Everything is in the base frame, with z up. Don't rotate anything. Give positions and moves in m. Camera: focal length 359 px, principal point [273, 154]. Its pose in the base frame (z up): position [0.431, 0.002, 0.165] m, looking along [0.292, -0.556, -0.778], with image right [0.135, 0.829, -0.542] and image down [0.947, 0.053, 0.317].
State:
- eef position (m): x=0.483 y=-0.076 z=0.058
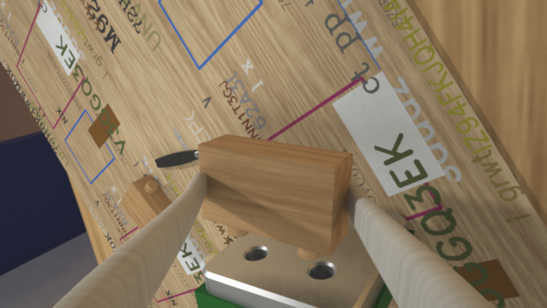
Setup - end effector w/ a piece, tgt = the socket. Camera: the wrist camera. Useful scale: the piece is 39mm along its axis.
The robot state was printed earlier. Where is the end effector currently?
x=0.483 y=-0.076 z=0.058
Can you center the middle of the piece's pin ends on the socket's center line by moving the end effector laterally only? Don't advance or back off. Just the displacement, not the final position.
x=0.000 y=0.001 z=-0.007
